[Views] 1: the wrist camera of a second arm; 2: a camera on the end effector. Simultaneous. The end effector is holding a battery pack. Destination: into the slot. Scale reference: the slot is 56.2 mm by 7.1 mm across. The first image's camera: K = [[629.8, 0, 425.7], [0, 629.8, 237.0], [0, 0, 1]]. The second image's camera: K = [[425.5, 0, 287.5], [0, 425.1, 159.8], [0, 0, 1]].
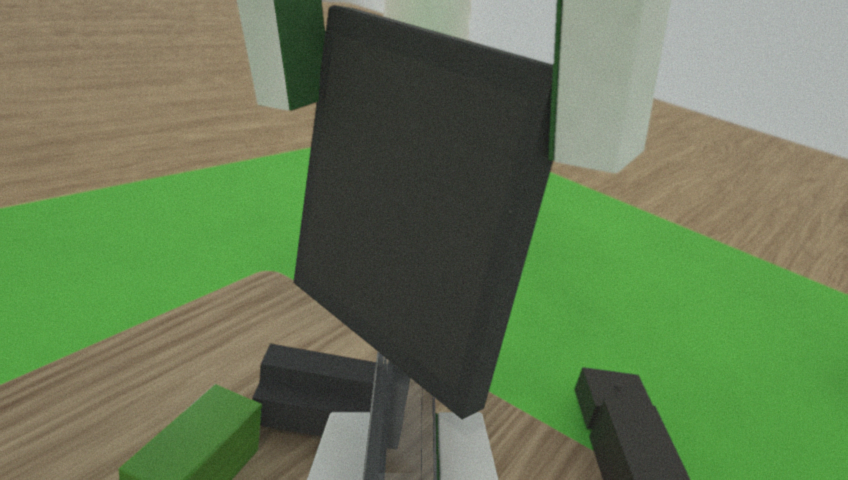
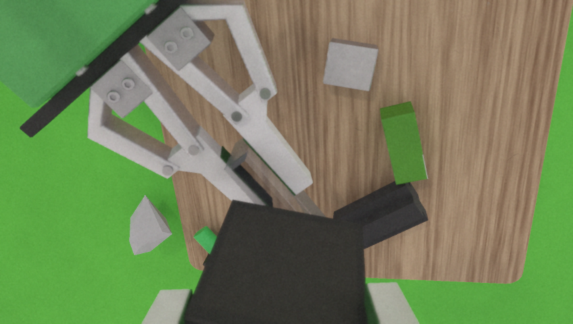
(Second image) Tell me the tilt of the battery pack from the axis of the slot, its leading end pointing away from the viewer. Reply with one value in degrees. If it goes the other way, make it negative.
-10
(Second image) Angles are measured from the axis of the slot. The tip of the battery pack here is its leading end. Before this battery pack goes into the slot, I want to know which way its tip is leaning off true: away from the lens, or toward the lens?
Toward the lens
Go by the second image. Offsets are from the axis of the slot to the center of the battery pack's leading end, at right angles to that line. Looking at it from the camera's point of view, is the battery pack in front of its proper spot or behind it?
front
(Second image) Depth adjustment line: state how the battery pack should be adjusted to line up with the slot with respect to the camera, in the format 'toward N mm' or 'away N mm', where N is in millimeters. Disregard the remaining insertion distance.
away 0.9 mm
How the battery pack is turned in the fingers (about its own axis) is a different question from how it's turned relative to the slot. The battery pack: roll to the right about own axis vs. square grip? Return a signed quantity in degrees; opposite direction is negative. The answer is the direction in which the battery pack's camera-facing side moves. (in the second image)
+10
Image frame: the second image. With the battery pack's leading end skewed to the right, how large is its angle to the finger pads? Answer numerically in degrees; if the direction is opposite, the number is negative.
+8
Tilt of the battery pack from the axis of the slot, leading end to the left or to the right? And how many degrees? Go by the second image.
7° right
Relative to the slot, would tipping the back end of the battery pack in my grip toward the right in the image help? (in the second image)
Yes
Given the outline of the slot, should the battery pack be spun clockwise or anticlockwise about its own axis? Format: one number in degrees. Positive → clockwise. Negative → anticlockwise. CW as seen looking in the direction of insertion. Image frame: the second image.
+43
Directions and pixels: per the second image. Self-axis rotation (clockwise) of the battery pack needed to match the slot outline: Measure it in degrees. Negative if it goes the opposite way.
+43
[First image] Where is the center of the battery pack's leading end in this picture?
(377, 341)
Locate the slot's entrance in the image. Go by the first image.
(404, 368)
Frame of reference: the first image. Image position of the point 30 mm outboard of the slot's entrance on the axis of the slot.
(402, 237)
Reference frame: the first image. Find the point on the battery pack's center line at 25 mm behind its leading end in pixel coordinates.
(398, 231)
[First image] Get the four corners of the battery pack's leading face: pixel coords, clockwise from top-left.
(296, 285), (313, 282), (478, 410), (461, 419)
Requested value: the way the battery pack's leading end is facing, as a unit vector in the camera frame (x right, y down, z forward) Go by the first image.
[-0.19, 0.91, 0.37]
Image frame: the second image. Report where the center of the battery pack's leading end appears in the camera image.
(296, 216)
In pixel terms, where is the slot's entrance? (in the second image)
(280, 213)
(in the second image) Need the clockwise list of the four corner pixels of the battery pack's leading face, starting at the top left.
(234, 200), (360, 224), (358, 232), (233, 209)
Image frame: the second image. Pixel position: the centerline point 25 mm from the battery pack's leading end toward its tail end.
(289, 256)
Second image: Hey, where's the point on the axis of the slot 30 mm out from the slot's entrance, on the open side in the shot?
(278, 250)
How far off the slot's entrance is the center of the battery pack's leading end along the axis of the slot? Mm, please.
4.3 mm
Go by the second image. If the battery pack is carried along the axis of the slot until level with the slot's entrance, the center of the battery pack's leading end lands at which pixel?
(296, 211)
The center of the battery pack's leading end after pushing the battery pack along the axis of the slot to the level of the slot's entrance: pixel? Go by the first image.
(377, 358)
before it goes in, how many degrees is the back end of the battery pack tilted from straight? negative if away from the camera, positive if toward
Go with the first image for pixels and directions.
-3°
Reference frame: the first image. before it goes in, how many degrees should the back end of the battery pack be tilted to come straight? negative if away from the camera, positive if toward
+3°
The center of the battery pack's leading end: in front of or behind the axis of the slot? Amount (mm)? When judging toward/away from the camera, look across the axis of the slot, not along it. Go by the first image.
3.8 mm behind
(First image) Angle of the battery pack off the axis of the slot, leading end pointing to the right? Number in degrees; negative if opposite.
-11
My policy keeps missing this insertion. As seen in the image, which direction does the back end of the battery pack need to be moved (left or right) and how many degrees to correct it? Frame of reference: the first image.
Left, 11 degrees
